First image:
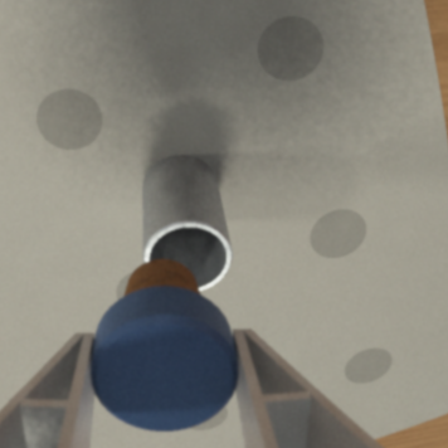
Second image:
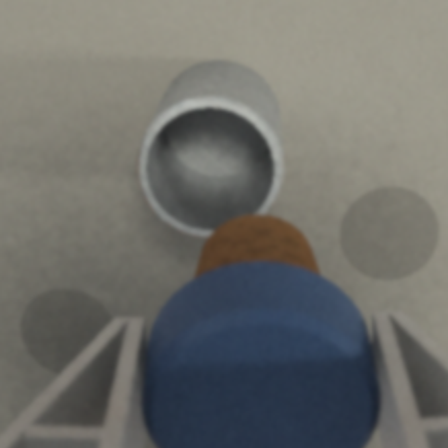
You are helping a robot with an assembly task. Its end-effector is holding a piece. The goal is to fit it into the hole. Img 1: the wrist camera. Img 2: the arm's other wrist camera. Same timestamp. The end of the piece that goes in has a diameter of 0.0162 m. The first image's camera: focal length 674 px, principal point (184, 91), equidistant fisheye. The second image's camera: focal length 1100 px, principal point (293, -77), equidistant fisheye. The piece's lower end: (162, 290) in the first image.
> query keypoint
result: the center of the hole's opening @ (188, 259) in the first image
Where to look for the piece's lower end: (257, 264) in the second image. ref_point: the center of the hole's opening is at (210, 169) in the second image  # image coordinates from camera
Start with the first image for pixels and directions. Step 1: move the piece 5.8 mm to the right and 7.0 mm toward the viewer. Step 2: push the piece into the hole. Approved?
No. That move goes the wrong way. Tilt the piece's back end 10° away from the viewer, pivoting on its tip. Shift the piece 5.8 mm to the right and 7.0 mm away from the viewer. Then push it straight in.
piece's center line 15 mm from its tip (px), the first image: (163, 331)
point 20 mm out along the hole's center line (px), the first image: (194, 318)
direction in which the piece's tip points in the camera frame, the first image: [-0.04, -0.20, 0.98]
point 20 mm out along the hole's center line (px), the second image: (201, 213)
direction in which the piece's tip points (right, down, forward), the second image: [-0.04, -0.20, 0.98]
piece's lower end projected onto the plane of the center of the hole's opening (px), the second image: (257, 216)
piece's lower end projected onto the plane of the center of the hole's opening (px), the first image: (159, 235)
